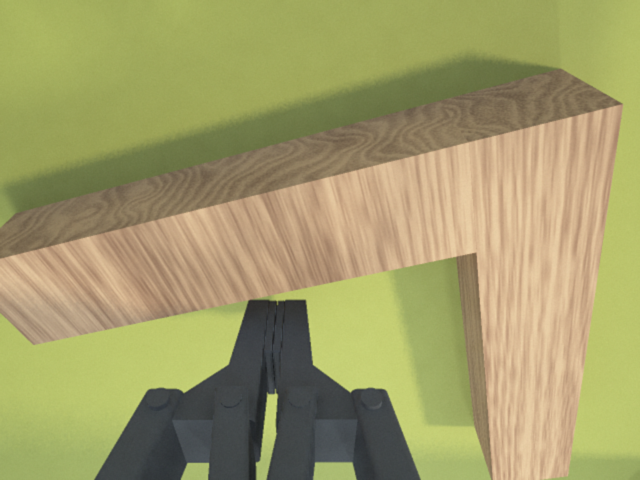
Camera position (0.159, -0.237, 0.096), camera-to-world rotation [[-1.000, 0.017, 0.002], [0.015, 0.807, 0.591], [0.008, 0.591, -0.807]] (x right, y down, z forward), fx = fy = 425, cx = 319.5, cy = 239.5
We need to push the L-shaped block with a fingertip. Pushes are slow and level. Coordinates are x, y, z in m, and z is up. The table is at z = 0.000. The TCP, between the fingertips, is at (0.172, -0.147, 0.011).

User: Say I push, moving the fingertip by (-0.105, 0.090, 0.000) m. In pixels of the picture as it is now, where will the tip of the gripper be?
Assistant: (551, 469)

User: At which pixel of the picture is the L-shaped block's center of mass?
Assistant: (401, 291)

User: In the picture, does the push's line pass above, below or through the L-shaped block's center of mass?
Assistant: Below it

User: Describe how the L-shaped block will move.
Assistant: It slides, and turns counterclockwise by about 10° (seen from above).
